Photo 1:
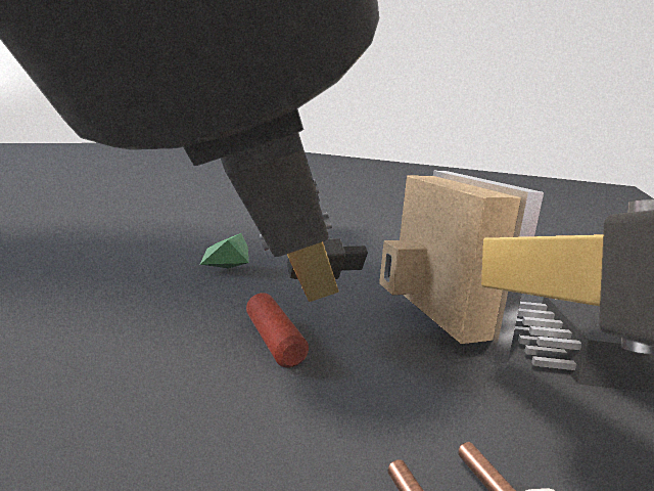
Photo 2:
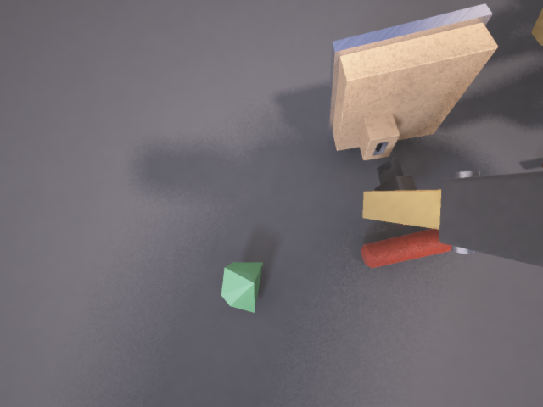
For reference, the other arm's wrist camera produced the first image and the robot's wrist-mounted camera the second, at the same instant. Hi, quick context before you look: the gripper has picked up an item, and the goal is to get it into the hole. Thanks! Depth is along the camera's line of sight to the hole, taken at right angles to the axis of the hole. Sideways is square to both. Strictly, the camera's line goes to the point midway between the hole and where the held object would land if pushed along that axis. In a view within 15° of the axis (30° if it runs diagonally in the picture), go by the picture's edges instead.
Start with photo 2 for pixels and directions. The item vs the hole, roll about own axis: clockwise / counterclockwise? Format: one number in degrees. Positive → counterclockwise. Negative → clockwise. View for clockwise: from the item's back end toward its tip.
-28
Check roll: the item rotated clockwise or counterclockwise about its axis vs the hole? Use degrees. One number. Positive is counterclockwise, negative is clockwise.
-28
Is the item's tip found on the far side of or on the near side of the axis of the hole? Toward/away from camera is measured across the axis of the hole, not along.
Near side
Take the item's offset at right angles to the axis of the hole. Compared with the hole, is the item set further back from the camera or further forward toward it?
Further forward
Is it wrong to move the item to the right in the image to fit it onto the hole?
Yes
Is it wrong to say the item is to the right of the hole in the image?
No
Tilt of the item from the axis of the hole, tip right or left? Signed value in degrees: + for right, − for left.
1
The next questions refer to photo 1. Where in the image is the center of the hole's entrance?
[387, 267]
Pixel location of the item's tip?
[363, 257]
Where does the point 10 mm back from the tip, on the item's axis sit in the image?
[339, 258]
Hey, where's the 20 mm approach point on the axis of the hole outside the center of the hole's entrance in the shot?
[341, 269]
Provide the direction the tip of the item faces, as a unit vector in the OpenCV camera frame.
[0.95, -0.04, 0.30]
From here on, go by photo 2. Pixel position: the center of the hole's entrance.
[380, 148]
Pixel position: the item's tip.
[387, 163]
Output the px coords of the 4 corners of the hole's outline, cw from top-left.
[377, 143], [388, 141], [382, 153], [373, 155]
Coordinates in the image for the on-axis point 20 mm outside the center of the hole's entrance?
[391, 184]
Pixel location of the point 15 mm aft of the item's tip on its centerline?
[395, 192]
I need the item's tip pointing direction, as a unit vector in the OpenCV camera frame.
[-0.06, -0.93, 0.36]
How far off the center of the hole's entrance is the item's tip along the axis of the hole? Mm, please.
10.9 mm
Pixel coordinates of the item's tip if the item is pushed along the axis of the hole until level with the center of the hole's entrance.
[381, 144]
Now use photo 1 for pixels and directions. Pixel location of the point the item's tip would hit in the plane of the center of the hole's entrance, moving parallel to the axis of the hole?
[388, 256]
